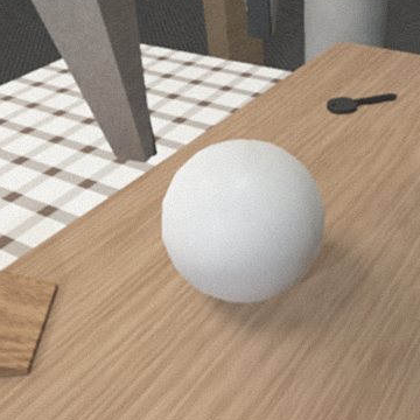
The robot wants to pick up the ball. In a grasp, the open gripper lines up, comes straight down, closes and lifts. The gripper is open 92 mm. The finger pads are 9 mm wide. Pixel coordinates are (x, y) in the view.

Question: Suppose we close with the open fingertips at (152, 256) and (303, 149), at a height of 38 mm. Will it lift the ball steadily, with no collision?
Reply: Yes
